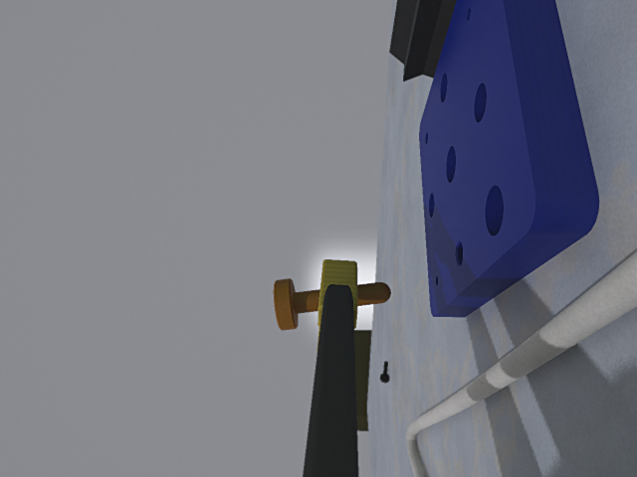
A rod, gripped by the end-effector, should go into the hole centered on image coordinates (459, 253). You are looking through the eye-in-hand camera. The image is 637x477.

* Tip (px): [390, 291]
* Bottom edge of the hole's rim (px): [459, 265]
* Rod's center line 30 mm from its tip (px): [301, 302]
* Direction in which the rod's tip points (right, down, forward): [0.99, -0.13, -0.06]
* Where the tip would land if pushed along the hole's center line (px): [460, 292]
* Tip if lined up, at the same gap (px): [390, 252]
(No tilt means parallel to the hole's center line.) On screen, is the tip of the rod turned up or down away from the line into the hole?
up
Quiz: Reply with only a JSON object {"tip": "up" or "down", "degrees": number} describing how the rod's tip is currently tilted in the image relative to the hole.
{"tip": "up", "degrees": 8.1}
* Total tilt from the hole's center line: 8.1°
